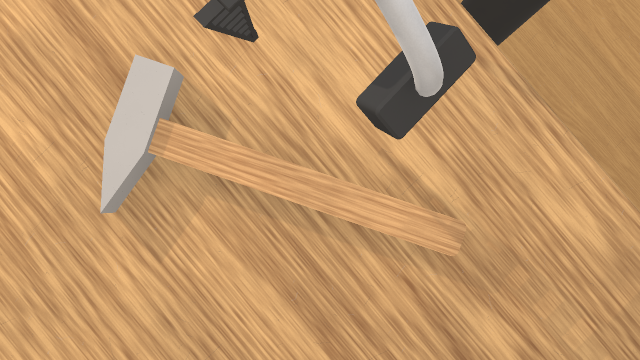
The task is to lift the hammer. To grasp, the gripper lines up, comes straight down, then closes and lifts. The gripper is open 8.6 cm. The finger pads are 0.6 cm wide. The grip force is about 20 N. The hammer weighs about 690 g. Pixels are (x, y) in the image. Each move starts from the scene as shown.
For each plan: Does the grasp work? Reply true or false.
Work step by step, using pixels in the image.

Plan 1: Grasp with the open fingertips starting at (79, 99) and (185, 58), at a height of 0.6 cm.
Way in: clear.
The fingers overlap it by 2.4 cm from their tips.
They meet a corner or a slope.
That's too steep for friction to hold.
Answer: false

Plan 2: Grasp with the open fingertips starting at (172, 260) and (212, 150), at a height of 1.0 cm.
Way in: a finger hits the hammer at (205, 147).
Answer: false
